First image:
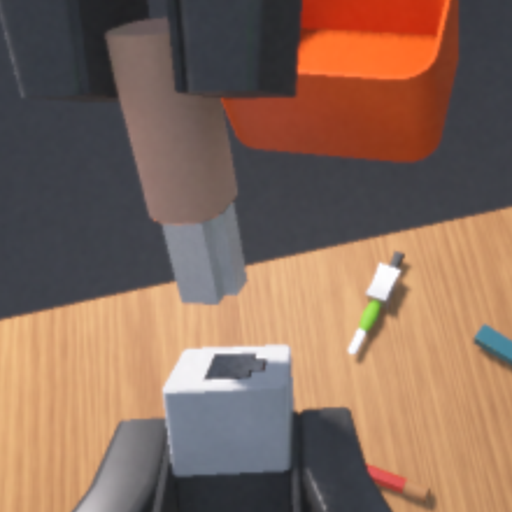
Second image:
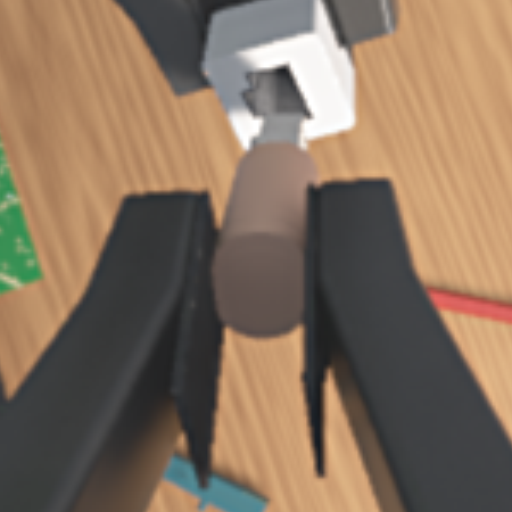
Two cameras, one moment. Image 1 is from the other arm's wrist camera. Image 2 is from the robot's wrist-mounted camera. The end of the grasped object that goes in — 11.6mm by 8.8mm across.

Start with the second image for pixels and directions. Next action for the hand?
Tilt the grasped object's tail end 3 degrees right and 14 degrees away from the camera, pivoting on its tip. Roll it 15 degrees counterclockwise, as seen from its tail end. Shift the grasped object 2 mm left and 1 mm away from the camera. Then push it straight in.
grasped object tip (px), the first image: [213, 287]
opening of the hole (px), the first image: [231, 365]
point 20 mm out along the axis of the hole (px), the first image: [221, 256]
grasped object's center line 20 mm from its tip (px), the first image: [189, 175]
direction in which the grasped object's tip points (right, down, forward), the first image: [0.06, 0.83, 0.56]
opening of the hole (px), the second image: [280, 96]
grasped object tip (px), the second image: [286, 146]
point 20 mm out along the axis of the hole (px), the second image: [274, 172]
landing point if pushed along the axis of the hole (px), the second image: [290, 93]
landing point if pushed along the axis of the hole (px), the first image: [220, 366]
